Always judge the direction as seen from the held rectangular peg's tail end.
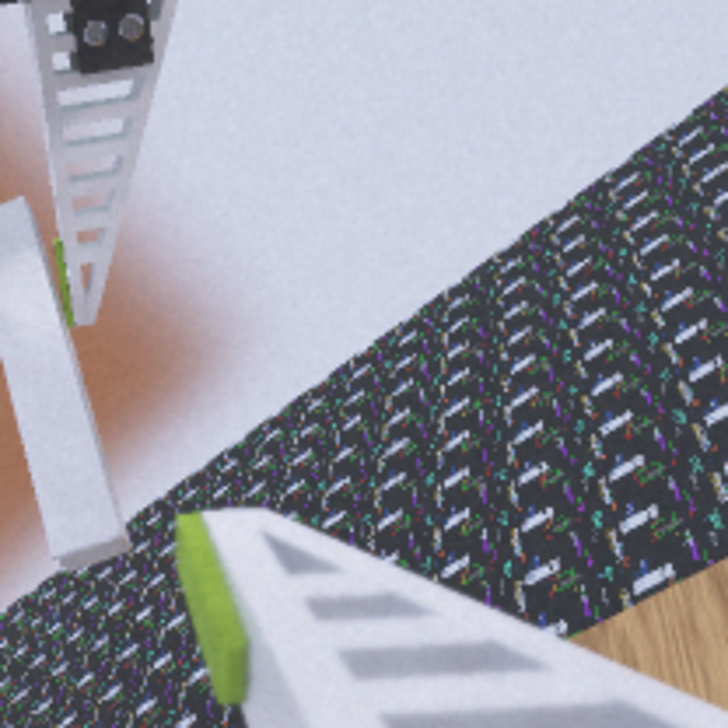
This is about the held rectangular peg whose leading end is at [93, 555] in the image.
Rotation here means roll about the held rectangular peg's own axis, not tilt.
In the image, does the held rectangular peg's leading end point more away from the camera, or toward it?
Toward
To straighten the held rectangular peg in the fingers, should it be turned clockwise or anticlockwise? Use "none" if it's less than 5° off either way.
Anticlockwise
